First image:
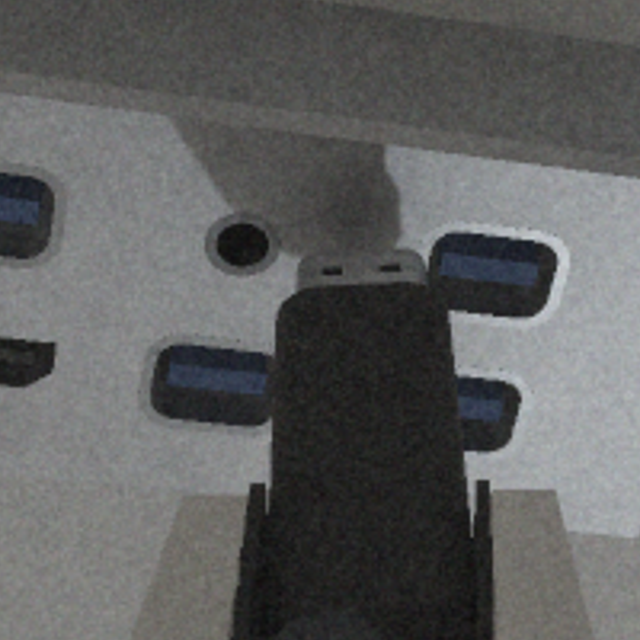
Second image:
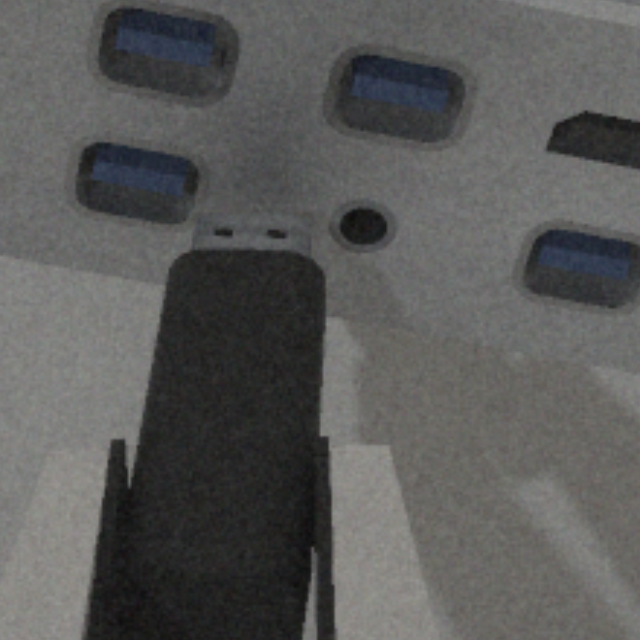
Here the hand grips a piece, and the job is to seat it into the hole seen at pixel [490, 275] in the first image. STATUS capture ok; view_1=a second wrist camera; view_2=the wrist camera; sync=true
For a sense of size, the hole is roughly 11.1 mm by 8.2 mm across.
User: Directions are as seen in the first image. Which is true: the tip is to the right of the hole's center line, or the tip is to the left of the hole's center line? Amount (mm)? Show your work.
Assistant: Tip at [361, 286], hole at [490, 275]
Gap along the axis ≈ 4.5 mm
Pushed straight in, it lands at [360, 253]
Its miss has a component of 127.2 px left
Scale that way ≈ 11.73 px/mm
Offset = 127.2 / 11.73 = 10.8 mm
=> Left, 10.8 mm

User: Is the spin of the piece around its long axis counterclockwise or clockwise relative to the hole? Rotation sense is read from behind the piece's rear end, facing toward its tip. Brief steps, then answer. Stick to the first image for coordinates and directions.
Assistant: Across its tip, its midline runs from [297, 289] to [425, 282]
Matched to the hole, that would run from [298, 278] to [424, 293]
So it's rolled about 12° counterclockwise
=> Counterclockwise

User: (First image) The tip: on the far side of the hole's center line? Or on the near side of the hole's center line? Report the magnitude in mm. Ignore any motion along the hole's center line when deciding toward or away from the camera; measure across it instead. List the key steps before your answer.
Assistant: The first image: tip at [361, 286], hole at [490, 275]
The second image: tip at [253, 244], hole at [137, 183]
Let g be the gap along the axis, d the offset away from the first image's camera, and s the offset to the right in the first image
s ≈ -10.8 mm
In the first image it looks -0.6 mm out along the axis: 0.6 g + 0.8 d + 0.05 s = -0.6
In the second image it looks 3.2 mm out along the axis: 0.64 g - 0.74 d + 0.21 s = 3.2
Solving: g = 4.5 mm, d = -3.5 mm
=> Near side, 3.5 mm
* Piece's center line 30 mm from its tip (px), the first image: [370, 557]
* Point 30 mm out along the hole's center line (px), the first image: [525, 532]
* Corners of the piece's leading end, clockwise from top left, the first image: [295, 250], [425, 244], [426, 320], [299, 327]
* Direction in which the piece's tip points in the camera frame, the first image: [-0.08, -0.40, 0.91]
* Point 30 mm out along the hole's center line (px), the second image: [83, 433]
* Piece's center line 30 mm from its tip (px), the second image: [222, 513]
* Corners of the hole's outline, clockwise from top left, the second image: [83, 137], [203, 160], [188, 228], [71, 206]
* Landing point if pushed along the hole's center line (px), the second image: [257, 211]

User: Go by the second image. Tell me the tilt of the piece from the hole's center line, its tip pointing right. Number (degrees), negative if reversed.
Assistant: 0

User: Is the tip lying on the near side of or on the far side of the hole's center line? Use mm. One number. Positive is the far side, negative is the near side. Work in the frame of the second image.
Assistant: 1.1
